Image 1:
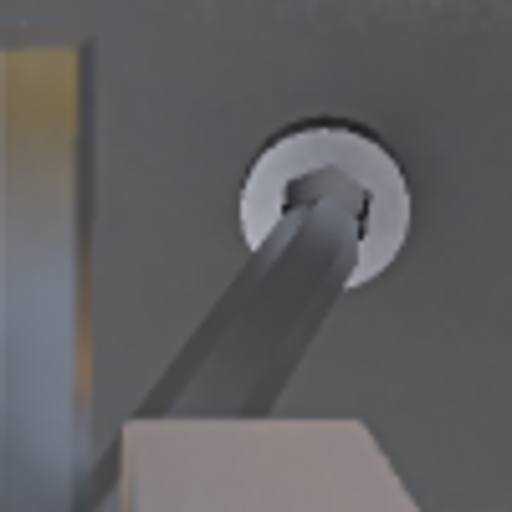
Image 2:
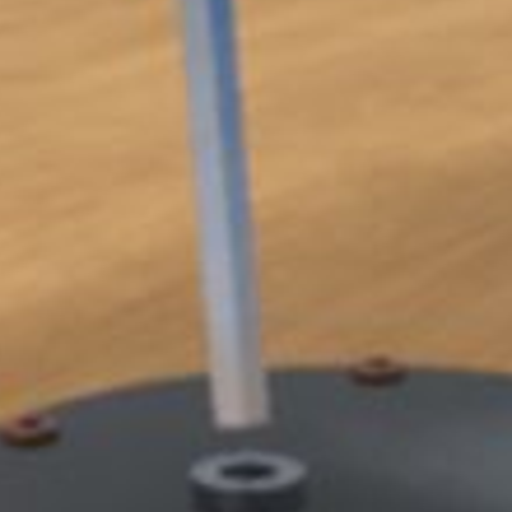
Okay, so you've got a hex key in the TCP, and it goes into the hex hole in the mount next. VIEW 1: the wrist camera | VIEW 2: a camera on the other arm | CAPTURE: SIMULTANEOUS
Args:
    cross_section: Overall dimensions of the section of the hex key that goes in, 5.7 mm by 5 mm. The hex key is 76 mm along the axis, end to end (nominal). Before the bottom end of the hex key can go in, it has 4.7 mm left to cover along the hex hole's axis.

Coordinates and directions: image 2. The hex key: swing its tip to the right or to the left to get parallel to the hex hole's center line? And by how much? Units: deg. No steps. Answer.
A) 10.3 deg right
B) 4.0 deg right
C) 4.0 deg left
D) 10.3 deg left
C
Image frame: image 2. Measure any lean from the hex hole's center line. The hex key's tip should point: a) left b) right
a
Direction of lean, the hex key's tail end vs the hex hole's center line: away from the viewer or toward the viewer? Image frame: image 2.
away
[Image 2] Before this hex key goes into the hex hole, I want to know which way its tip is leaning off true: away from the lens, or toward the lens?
Toward the lens
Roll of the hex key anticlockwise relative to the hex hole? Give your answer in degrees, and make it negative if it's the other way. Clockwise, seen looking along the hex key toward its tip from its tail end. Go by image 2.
6.3
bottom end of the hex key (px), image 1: (321, 237)
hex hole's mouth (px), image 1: (325, 210)
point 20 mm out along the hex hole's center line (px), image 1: (323, 301)
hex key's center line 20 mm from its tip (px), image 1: (264, 322)
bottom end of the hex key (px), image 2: (241, 425)
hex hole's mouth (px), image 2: (248, 471)
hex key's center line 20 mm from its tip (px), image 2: (223, 216)
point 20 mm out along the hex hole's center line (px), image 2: (245, 268)
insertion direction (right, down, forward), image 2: [0.02, 0.96, 0.27]
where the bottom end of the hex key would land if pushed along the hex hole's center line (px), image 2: (242, 472)
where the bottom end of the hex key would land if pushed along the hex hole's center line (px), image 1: (321, 218)
